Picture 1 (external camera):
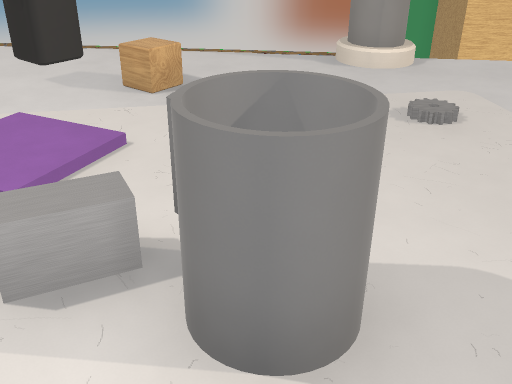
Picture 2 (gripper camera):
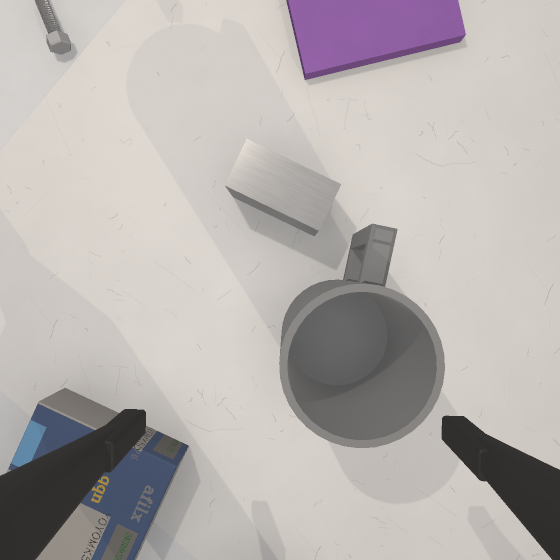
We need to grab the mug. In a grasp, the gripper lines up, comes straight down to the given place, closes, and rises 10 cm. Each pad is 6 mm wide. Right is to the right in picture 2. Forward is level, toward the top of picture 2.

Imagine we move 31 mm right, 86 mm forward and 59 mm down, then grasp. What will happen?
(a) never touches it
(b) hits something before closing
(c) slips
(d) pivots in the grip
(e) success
a

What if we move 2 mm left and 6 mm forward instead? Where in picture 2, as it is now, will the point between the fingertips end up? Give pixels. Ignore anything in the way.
(287, 407)

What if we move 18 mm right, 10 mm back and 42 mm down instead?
(330, 412)
